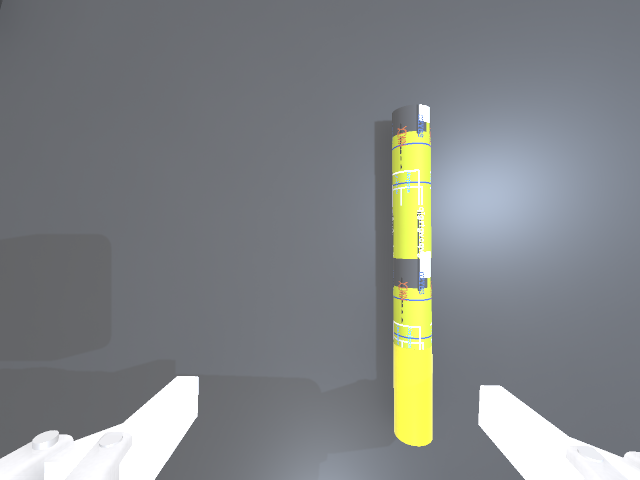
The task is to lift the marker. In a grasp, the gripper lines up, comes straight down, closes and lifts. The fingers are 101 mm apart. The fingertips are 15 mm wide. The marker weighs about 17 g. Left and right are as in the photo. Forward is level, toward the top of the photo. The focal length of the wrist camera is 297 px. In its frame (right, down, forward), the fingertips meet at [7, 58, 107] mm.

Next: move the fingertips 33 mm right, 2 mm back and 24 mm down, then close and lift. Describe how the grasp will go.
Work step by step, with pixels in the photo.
Open fingertips: [296, 370] and [524, 377]
Their height above the table: 7 mm
Way in: clear.
The fingers overlap it by 9 mm from their tips.
Width at the pads: 16 mm
Once gripped, the pads press on it head-on.
Weight: about 17 g
Center of mass: [411, 275], 43 mm horizontally from the middle of where it's gripped
The pads can hold that.
Answer: It's held firmly, and lifts cleanly.
